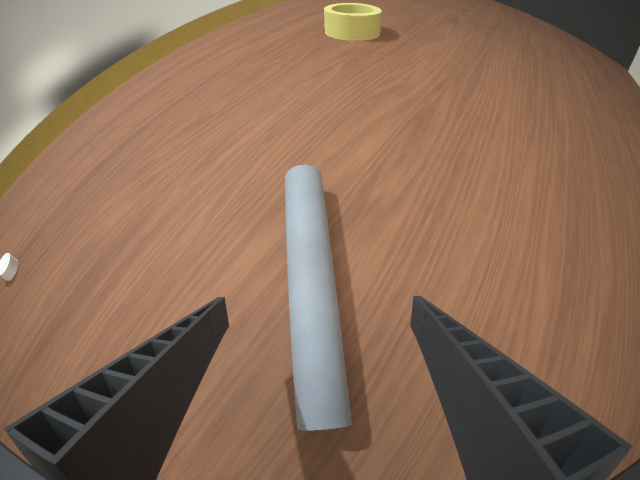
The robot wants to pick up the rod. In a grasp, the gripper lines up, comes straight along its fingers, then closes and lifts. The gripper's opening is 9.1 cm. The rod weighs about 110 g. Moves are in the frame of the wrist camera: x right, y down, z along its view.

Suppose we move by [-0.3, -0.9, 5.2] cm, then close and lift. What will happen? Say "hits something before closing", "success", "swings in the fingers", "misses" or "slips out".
success

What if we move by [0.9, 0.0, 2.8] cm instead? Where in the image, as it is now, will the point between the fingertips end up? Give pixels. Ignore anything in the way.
[334, 302]

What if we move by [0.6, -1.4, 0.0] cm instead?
[331, 286]

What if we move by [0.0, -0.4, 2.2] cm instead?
[318, 297]
